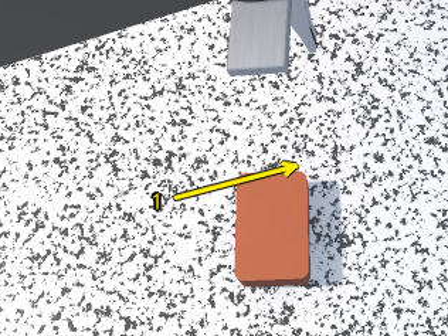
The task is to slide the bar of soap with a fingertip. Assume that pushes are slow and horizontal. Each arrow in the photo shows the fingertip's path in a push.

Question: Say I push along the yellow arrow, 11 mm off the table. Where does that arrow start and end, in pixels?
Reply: From (175, 197) to (295, 166)

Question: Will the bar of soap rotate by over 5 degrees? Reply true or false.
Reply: true
